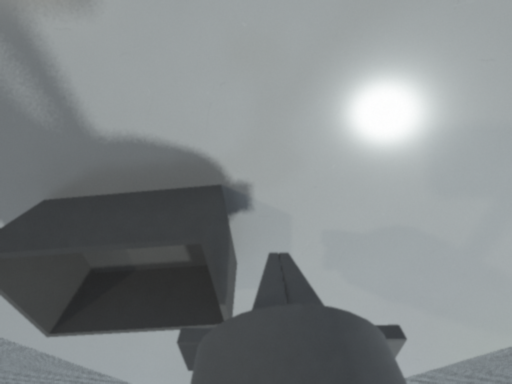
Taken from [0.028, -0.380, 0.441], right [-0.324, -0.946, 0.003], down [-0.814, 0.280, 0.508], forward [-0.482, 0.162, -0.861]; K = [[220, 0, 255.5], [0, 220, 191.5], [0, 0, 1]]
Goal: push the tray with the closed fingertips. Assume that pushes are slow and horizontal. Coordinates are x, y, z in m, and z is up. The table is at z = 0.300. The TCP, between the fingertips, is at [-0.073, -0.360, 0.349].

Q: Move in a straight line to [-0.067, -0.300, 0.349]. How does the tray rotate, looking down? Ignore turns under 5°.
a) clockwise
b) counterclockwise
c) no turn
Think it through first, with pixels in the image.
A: The push goes from [278, 259] to [183, 274].
In the image, it goes mostly left.
The center of mass is at [138, 254]. Projected to the push's height, it's at [119, 285].
The push's line passes through the center of mass.
Pushing left, through the center of mass, slides it with almost no turn.
Answer: c
